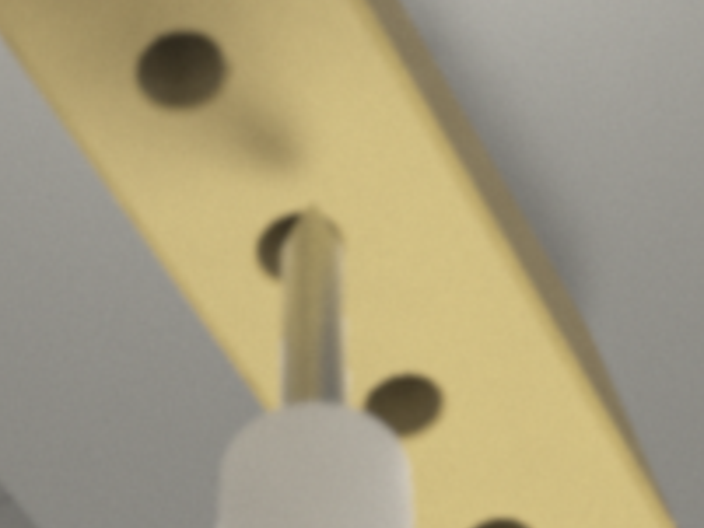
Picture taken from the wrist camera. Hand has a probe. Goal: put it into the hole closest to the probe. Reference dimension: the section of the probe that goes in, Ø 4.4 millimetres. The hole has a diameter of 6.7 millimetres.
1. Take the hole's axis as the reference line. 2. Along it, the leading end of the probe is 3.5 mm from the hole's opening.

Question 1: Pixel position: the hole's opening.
(299, 250)
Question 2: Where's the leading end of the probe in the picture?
(312, 206)
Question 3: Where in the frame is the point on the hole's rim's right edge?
(341, 238)
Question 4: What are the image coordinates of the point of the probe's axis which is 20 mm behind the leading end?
(314, 368)
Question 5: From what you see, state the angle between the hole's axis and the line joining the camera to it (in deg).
36
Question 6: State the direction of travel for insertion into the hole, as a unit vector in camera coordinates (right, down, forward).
[-0.15, -0.50, 0.85]
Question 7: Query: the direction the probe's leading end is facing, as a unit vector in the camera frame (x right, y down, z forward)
[0.00, -0.47, 0.88]
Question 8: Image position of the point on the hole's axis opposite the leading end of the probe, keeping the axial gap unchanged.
(306, 276)
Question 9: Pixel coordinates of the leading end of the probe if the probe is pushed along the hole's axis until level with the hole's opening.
(305, 180)
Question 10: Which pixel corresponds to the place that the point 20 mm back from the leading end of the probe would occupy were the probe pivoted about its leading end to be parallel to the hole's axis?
(360, 374)
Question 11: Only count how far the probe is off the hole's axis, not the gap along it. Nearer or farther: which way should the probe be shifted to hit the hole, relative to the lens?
Farther
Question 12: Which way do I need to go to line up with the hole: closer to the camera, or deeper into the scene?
Deeper into the scene.
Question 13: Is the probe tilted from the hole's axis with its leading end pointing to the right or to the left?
Right
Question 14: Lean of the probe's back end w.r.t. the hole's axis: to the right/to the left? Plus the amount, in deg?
8° left
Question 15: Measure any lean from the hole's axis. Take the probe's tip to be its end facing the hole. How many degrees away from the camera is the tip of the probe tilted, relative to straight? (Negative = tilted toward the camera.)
4°
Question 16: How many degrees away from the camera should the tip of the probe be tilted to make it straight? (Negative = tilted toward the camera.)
-4°
